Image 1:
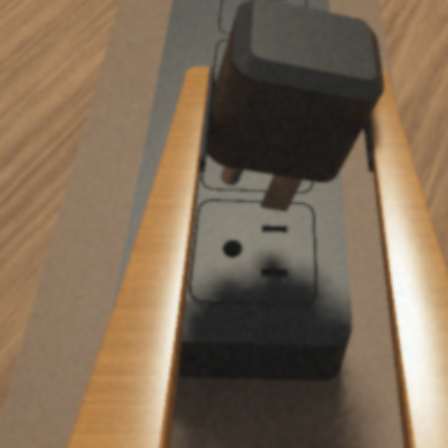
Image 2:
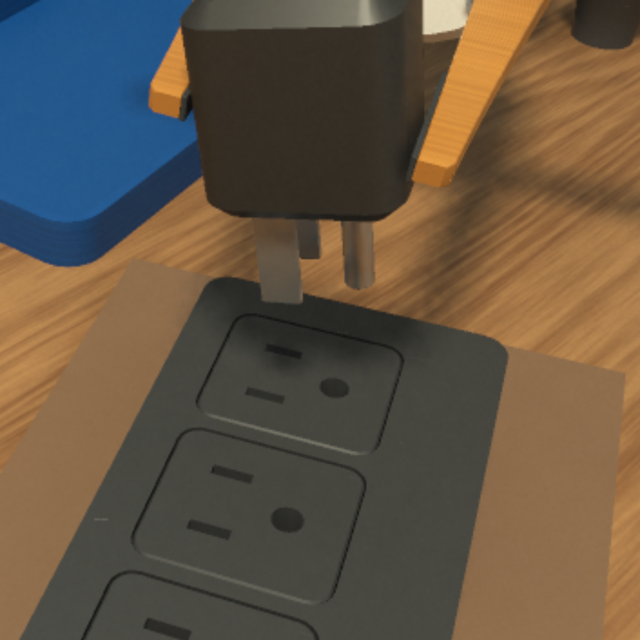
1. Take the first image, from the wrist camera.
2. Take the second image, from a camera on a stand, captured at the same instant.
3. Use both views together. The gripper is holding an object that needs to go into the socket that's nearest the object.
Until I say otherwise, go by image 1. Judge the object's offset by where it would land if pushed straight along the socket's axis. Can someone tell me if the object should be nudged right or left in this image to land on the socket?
It should be nudged right.
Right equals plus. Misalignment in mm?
-1.4 mm
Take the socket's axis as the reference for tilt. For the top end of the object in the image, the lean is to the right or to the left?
right
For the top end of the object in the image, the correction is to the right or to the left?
left
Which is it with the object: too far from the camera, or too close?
Too far from the camera, 3.4 mm.
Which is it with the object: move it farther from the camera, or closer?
Move it closer to the camera, 3.4 mm.
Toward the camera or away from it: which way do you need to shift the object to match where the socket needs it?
Toward
